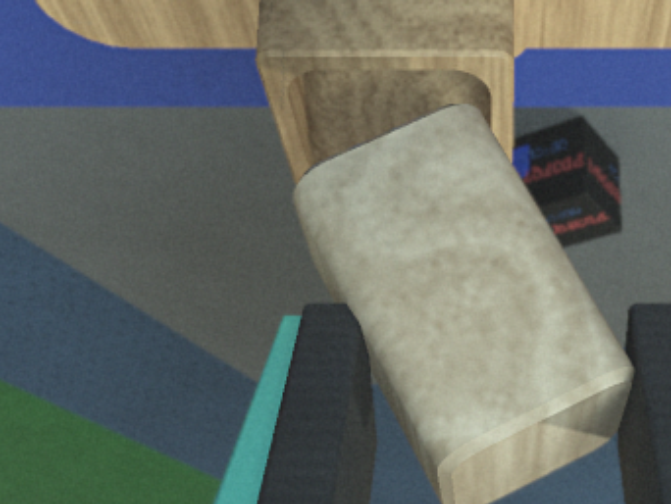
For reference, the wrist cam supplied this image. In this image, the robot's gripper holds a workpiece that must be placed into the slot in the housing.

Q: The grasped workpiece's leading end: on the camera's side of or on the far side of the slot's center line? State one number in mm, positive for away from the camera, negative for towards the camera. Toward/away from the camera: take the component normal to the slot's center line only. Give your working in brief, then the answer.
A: Tip at (390, 185), slot at (394, 130)
Gap along the axis ≈ 9.3 mm
Pushed straight in, it lands at (392, 99)
Its miss has a component of 30.9 px towards the camera
Scale that way ≈ 6.08 px/mm
Offset = 30.9 / 6.08 = 5.1 mm
Final answer: -5.1
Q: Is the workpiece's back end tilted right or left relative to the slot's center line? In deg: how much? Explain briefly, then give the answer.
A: Tip at (390, 185)
20 mm back along its center line: (489, 361)
If it were straight, that would be at (384, 385)
The difference has a component of 104.2 px right
At about 11.32 px/mm, that's 104.2 / 11.32 = 9.2 mm
Its back end leans asin(9.2 / 20) = 27° that way, so its tip points left
Final answer: right, 27°
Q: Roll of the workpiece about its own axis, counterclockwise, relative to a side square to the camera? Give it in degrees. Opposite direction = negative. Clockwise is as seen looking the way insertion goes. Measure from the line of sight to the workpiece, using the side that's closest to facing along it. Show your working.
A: Across its tip, its midline runs from (308, 222) to (470, 149)
Square to the camera, that would run from (312, 230) to (468, 140)
So it's rolled about 11° clockwise
Final answer: -11
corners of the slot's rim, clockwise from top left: (279, 69), (490, 69), (491, 183), (313, 183)
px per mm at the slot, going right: 10.1
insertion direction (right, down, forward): [0.00, -0.96, 0.29]
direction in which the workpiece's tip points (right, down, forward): [-0.47, -0.85, 0.25]
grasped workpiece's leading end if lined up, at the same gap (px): (392, 213)
